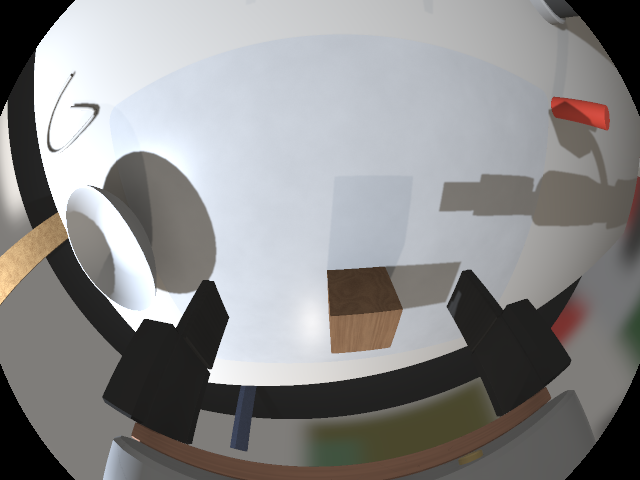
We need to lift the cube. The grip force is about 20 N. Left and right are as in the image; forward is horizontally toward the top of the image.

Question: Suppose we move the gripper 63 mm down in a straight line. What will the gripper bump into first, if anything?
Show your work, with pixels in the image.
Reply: Path of the gripper's tip: (344, 300) to (333, 231)
Height above the table: 105 mm to 41 mm
Nothing is in the way.
Answer: Nothing
